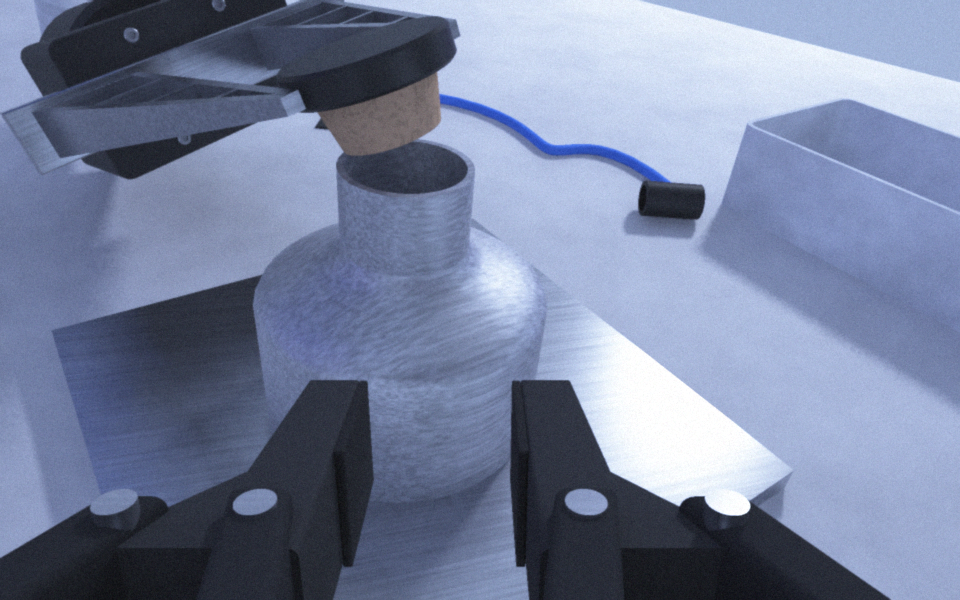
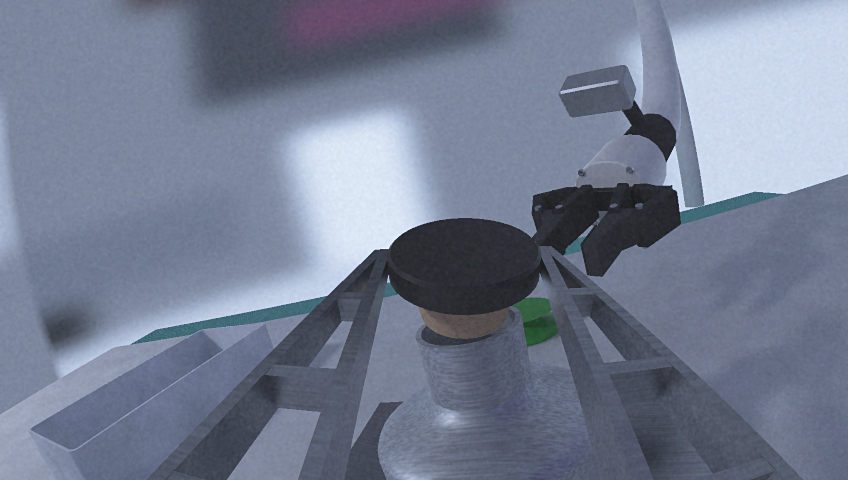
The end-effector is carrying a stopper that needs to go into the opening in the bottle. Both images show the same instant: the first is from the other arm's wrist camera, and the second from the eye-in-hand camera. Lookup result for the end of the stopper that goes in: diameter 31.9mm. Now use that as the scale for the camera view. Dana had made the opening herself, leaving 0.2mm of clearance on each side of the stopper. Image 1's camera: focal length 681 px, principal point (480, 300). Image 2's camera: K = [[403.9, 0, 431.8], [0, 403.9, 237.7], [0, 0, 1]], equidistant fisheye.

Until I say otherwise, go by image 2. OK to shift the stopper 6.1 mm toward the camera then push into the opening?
No. That move goes the wrong way. Tilt the stopper's top 10.5 deg left and 17.9 deg away from the camera, pivoting on its leading end. Move the stopper 6.1 mm away from the camera. Then slide it straight in.
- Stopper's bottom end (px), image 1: (391, 133)
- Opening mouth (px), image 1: (406, 165)
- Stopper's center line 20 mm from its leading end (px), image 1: (365, 57)
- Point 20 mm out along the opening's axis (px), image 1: (407, 90)
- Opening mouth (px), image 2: (467, 324)
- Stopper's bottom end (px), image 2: (464, 311)
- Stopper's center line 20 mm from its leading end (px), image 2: (464, 255)
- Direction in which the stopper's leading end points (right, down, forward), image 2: [0.04, 0.90, 0.43]
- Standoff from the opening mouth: 6.7 mm
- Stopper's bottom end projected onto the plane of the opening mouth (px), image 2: (468, 330)
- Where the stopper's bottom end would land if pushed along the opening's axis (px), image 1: (391, 157)
